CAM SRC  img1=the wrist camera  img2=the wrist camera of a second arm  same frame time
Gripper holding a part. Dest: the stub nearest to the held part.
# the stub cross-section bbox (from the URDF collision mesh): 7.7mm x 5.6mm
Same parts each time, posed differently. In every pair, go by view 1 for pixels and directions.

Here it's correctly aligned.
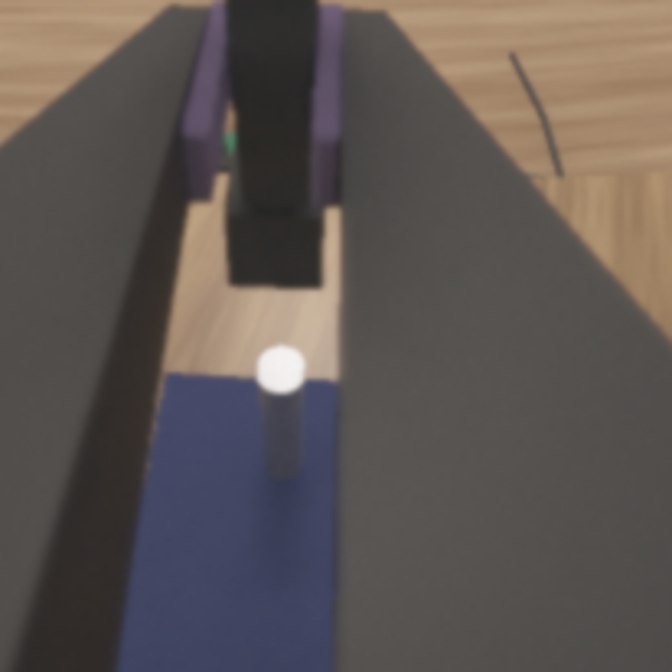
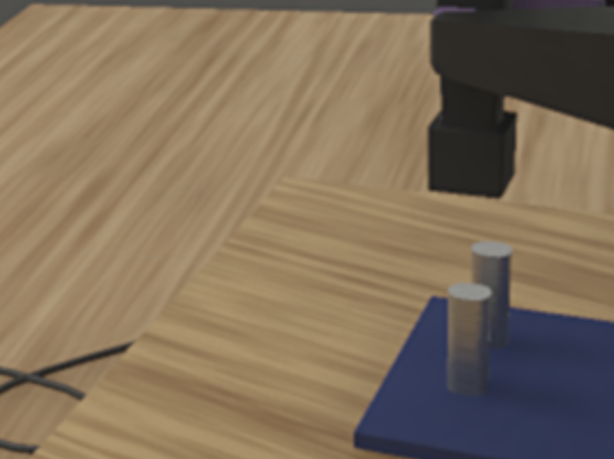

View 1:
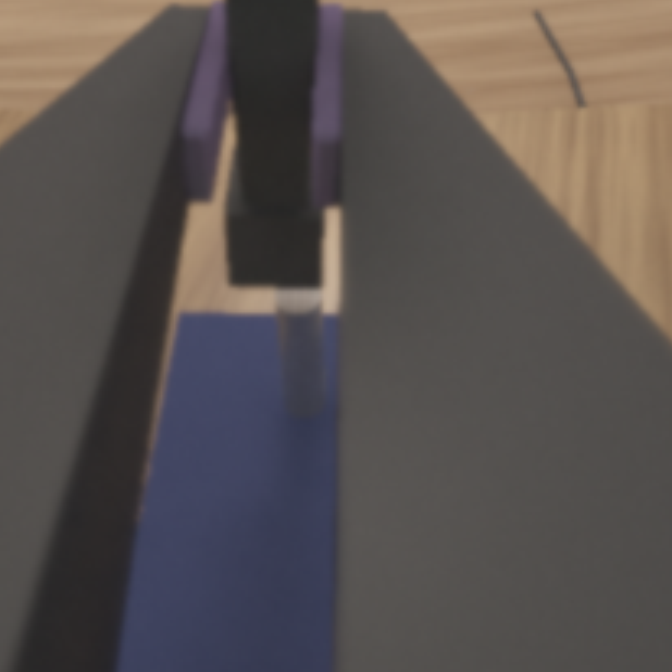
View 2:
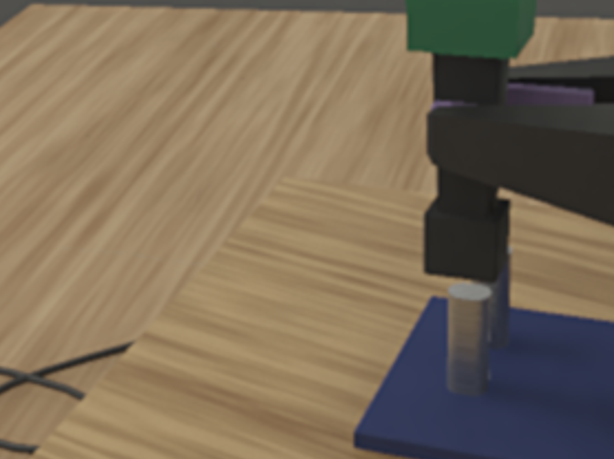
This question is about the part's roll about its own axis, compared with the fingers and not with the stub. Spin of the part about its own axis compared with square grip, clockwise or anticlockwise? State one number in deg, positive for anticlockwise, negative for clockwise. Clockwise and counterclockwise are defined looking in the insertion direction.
0

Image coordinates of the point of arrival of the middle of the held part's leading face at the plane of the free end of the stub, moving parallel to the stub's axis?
(281, 289)

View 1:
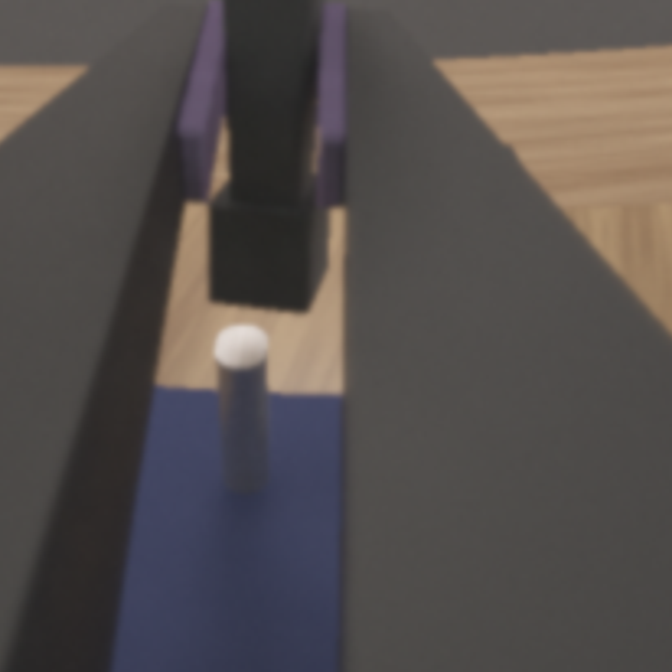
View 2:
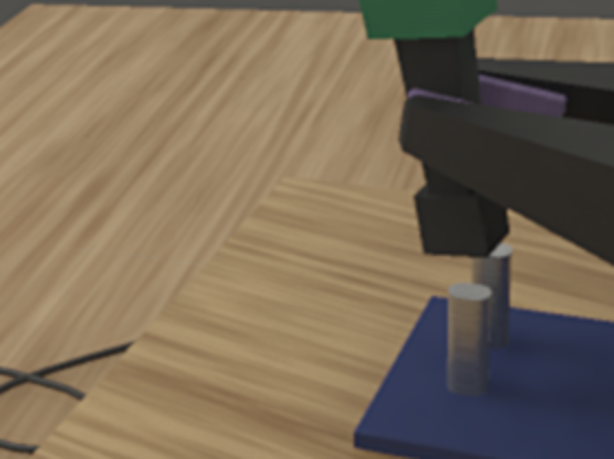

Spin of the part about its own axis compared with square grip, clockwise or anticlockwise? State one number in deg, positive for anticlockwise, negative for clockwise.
-9

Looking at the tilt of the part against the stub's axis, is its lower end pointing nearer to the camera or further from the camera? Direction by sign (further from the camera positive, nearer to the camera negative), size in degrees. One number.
-9

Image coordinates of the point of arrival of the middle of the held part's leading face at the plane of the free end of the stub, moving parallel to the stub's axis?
(271, 339)

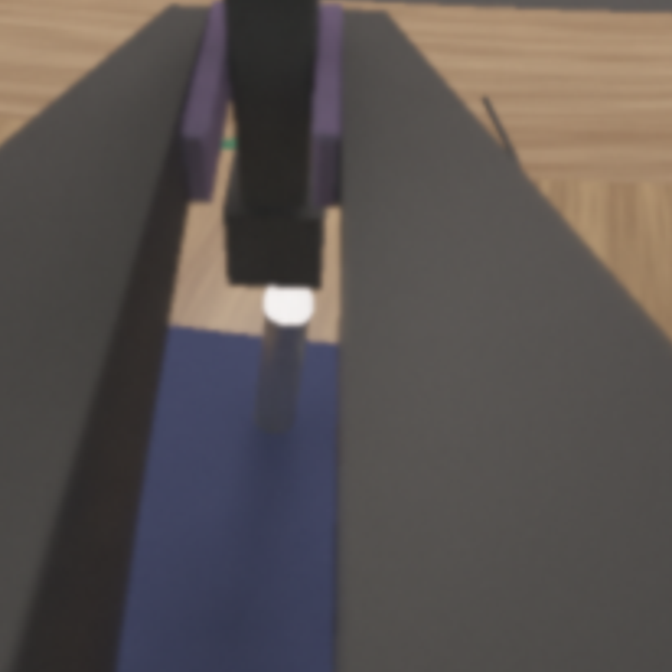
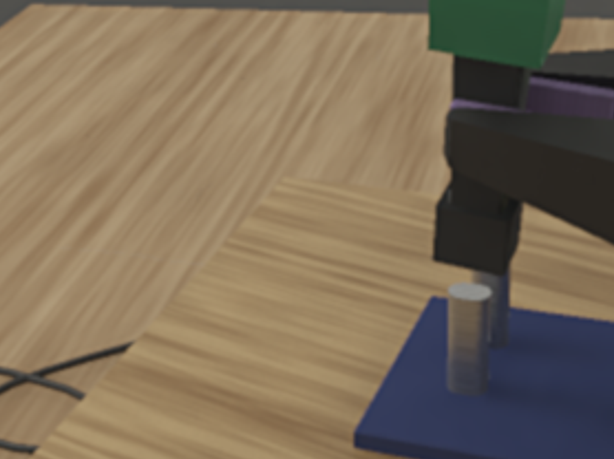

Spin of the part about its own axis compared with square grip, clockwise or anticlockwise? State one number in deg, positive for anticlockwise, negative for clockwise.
-1

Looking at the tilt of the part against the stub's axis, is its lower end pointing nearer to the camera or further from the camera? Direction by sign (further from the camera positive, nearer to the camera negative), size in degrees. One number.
+5

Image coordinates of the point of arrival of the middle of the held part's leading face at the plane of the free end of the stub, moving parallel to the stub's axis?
(271, 308)
